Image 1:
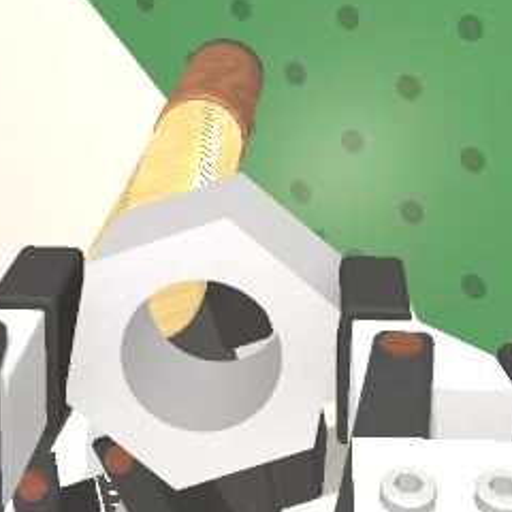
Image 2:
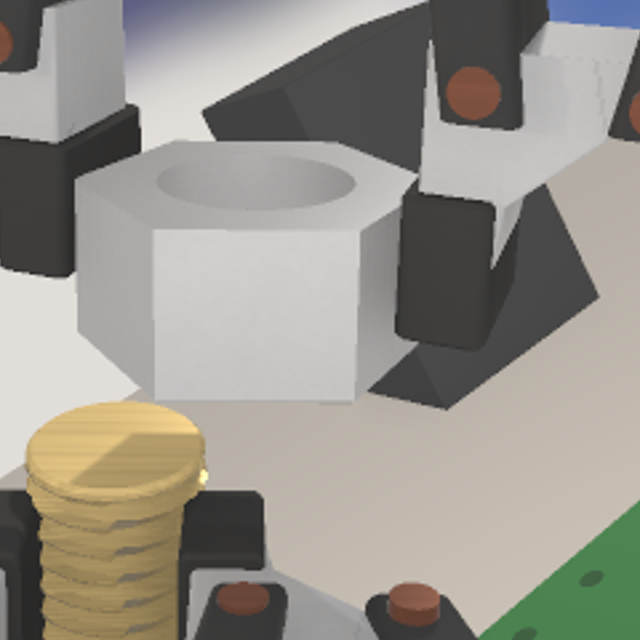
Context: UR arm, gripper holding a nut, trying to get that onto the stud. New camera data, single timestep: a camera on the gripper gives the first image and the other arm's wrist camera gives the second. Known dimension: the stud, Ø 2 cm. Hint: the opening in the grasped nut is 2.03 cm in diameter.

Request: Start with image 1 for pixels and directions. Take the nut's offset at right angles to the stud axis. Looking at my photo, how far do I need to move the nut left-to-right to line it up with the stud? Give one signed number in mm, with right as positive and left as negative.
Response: -11.3 mm

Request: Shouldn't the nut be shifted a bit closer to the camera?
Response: No
